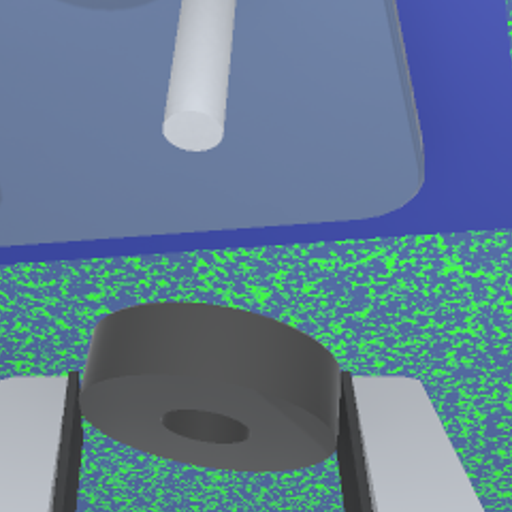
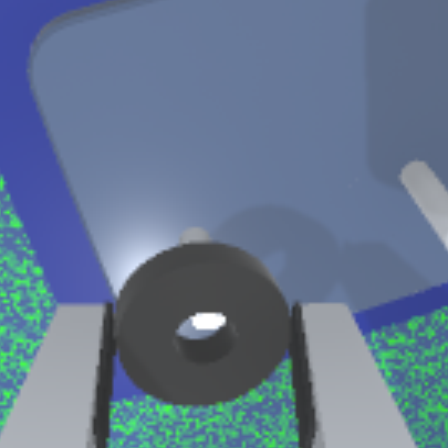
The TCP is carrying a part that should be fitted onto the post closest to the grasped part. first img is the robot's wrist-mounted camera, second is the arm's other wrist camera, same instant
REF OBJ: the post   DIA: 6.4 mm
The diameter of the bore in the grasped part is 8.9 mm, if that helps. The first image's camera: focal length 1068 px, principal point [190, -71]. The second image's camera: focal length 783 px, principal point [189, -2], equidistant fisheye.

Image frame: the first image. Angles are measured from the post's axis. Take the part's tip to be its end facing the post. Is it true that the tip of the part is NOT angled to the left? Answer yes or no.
yes

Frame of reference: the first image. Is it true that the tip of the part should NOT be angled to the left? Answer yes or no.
no

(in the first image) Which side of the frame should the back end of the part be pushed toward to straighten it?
Right

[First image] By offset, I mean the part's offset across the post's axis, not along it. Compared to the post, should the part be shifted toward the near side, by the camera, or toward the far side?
Toward the near side, 14.3 mm.

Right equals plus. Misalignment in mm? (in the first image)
4.6 mm

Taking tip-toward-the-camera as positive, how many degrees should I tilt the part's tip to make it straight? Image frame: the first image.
-8 degrees
